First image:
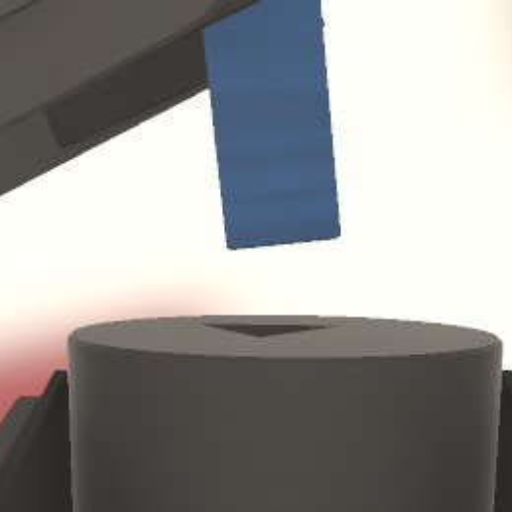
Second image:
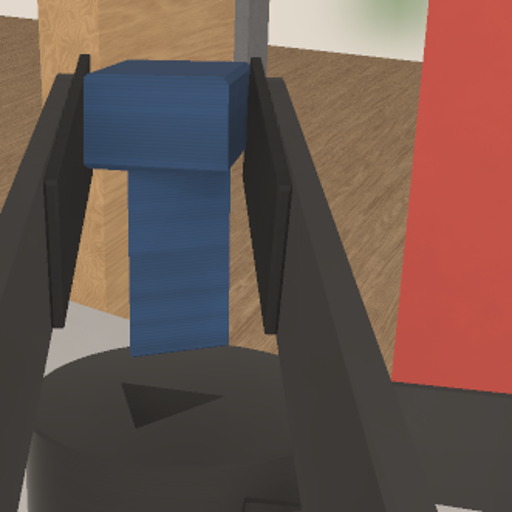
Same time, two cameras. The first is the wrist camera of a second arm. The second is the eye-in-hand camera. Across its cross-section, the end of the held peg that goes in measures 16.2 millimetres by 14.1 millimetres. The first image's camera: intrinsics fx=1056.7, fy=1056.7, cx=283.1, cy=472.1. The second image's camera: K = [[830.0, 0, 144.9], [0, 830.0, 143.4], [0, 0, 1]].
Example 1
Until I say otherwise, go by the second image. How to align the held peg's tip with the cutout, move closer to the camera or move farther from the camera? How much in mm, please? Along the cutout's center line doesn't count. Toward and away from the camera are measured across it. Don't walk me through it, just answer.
0 mm
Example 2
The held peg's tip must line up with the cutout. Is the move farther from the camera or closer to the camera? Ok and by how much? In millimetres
0 mm
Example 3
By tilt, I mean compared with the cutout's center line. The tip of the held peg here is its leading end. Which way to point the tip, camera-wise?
Toward the camera.
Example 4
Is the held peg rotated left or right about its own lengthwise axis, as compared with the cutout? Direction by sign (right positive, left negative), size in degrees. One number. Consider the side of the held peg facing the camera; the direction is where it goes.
-24.4
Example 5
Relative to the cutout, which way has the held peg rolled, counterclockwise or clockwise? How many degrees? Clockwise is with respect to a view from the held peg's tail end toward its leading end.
Clockwise, 24.4°
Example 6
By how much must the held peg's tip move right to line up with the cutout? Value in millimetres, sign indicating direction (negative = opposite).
-2
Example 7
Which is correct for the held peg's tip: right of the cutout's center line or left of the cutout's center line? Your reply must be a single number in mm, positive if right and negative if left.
2
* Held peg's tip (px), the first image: (265, 246)
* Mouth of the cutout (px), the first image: (265, 328)
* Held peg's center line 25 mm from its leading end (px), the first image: (243, 29)
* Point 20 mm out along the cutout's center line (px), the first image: (267, 164)
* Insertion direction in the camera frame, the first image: [-0.01, 0.97, 0.23]
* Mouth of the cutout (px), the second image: (160, 401)
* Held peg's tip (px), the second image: (172, 340)
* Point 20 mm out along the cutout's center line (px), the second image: (158, 282)
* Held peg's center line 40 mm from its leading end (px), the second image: (170, 98)
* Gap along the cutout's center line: 10 mm
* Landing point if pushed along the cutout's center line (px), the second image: (173, 400)
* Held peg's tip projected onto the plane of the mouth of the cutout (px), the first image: (264, 330)
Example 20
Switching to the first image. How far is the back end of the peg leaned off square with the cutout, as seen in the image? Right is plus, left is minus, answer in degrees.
-6.4°
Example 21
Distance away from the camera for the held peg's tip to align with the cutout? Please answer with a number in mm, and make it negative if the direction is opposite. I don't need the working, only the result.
2
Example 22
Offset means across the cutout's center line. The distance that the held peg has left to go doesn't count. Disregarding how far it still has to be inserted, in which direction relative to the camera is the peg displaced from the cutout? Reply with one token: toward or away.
toward
